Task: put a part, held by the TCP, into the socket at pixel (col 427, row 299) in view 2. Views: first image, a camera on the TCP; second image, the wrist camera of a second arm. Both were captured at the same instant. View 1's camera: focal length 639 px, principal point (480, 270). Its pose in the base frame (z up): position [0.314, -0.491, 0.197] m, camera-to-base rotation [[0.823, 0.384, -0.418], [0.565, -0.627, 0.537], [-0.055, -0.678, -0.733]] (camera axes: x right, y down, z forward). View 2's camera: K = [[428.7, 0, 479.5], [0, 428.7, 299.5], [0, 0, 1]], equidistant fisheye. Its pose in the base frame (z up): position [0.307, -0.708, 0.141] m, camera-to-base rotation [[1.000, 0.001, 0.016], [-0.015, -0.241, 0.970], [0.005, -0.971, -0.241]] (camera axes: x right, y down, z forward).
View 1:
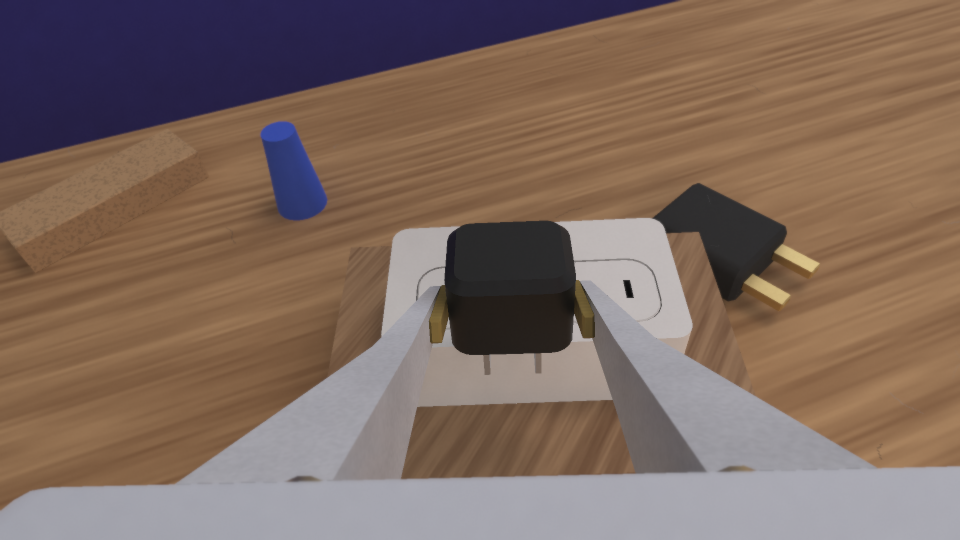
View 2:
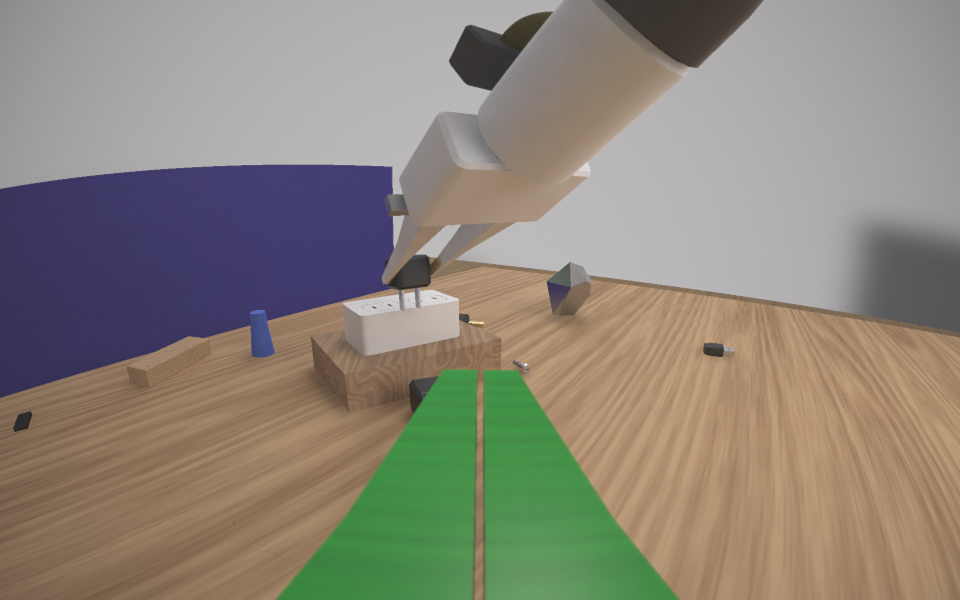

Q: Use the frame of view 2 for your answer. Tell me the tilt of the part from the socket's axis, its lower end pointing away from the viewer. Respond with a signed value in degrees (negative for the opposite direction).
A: -5

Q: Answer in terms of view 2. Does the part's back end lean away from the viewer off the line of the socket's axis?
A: yes
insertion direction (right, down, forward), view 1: [0.06, 0.68, 0.73]
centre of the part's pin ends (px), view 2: (410, 309)
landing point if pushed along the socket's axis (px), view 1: (512, 369)
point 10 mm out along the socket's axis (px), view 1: (609, 265)
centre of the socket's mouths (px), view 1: (605, 289)
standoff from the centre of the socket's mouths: 1.7 mm

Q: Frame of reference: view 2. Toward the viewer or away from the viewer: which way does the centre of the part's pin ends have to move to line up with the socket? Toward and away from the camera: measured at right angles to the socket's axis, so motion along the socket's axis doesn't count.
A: away

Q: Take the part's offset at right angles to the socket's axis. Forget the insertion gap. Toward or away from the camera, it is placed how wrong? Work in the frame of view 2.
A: Too much toward the camera
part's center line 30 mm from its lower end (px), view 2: (407, 267)
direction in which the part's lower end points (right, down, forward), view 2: [0.05, 0.99, 0.16]

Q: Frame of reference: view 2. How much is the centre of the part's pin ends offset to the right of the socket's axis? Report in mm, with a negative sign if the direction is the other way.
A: -12.5

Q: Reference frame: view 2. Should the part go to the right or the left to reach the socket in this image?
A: The right
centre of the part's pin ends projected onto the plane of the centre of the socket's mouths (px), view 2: (410, 311)
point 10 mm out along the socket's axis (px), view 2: (426, 287)
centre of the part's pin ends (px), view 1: (512, 365)
